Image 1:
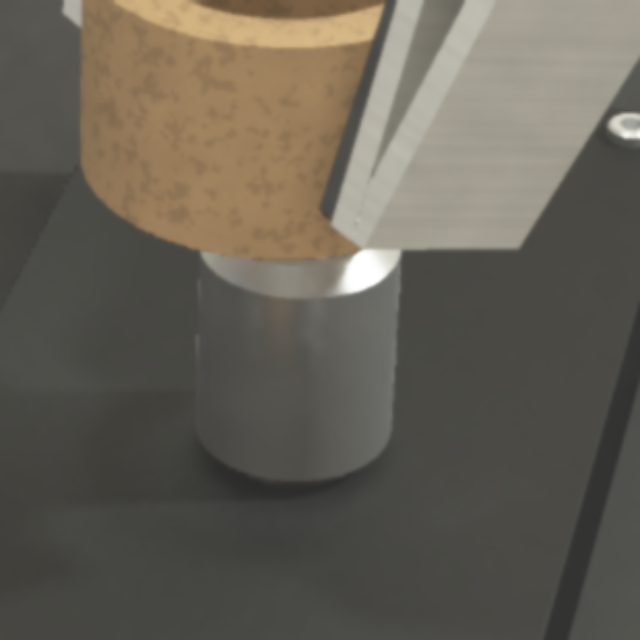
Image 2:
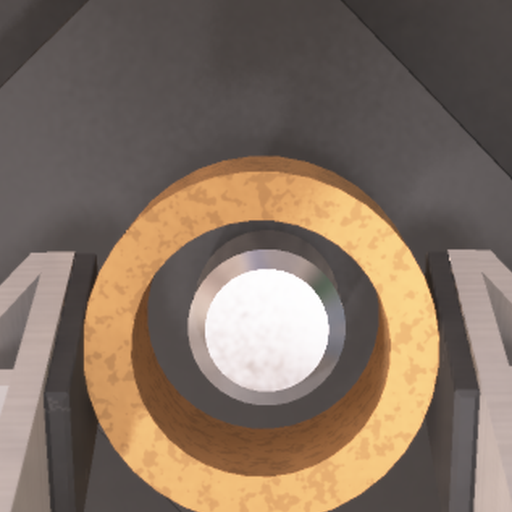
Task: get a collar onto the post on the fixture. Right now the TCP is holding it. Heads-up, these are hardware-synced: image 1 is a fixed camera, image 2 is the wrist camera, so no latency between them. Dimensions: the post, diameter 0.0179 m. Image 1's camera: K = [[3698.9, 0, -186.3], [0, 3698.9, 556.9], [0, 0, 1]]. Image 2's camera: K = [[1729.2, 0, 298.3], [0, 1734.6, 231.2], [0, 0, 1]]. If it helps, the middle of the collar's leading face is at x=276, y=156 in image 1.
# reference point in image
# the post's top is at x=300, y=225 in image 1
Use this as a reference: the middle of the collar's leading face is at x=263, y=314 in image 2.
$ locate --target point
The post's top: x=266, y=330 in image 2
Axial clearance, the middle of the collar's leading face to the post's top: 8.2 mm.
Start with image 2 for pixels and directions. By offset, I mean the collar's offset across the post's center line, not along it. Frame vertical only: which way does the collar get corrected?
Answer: Toward the bottom
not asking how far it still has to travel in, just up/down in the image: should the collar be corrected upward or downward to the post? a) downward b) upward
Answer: a
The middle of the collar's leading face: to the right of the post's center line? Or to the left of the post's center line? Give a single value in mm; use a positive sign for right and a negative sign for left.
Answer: -0.4
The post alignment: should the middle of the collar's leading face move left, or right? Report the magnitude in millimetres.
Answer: Right, 0.4 mm
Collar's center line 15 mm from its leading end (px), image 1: x=282, y=3
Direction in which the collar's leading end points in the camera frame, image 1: [0.04, 0.80, 0.60]
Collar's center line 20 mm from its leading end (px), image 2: x=261, y=349
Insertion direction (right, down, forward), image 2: [-0.02, -0.11, 0.99]
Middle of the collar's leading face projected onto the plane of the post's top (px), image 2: x=263, y=303
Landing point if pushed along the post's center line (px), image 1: x=273, y=236
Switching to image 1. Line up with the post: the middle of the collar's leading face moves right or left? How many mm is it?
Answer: Right, 2.4 mm
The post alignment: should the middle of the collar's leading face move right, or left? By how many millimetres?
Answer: Right, 2.4 mm
